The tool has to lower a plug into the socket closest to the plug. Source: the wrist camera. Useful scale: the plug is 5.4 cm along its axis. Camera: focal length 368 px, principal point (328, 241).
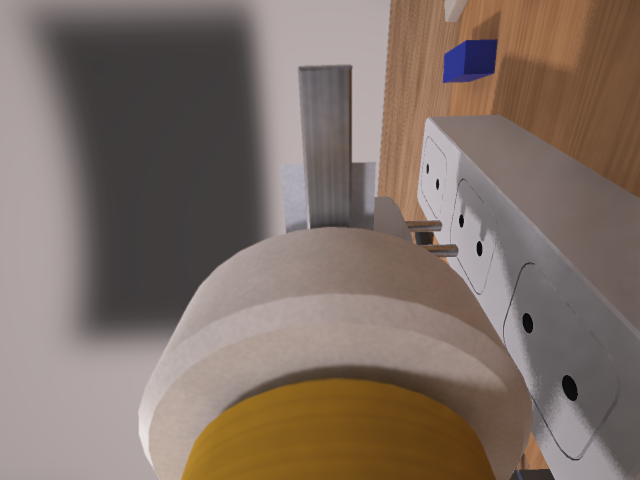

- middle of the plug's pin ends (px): (448, 237)
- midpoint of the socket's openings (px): (469, 234)
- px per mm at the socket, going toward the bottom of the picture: 2.8
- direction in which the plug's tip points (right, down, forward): [1.00, -0.03, -0.01]
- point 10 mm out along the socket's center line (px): (441, 234)
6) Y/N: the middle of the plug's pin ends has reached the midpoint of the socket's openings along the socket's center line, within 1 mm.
no
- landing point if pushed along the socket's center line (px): (469, 236)
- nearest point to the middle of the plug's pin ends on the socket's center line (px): (448, 234)
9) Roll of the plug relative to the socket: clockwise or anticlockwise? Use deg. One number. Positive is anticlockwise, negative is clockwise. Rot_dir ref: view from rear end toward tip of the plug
+4
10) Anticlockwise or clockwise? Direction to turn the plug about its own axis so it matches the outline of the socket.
clockwise
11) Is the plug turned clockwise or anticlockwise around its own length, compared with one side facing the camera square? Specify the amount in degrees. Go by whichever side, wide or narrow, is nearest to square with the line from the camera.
clockwise, 28°
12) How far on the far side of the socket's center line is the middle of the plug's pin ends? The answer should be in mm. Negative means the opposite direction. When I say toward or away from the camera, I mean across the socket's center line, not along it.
+0.5
